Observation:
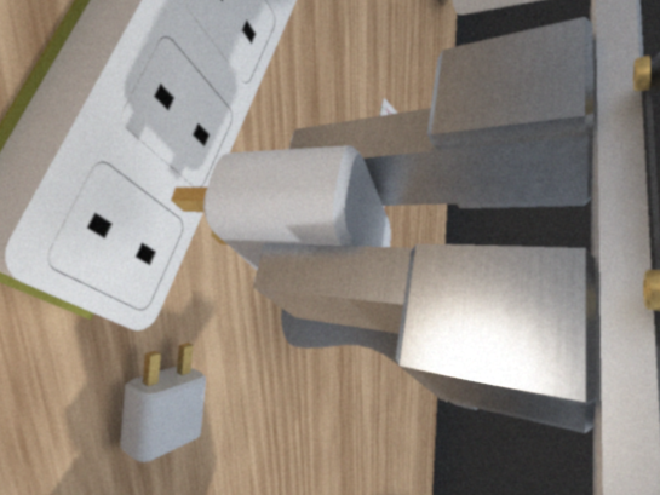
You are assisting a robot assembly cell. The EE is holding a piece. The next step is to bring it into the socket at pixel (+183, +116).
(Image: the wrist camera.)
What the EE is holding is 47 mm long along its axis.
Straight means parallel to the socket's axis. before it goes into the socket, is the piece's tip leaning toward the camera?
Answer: yes
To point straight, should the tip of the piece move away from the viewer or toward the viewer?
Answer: away
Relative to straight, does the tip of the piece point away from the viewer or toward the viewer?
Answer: toward
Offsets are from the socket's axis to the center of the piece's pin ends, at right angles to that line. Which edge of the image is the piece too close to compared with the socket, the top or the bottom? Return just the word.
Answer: bottom
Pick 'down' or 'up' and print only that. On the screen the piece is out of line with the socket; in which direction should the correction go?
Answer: up
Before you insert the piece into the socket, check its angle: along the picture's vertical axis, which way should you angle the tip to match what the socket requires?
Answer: Up
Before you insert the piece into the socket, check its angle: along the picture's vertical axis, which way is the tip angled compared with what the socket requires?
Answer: Down
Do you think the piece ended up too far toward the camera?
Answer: Yes
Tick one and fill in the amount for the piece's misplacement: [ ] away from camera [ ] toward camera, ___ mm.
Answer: Toward camera, 21.4 mm
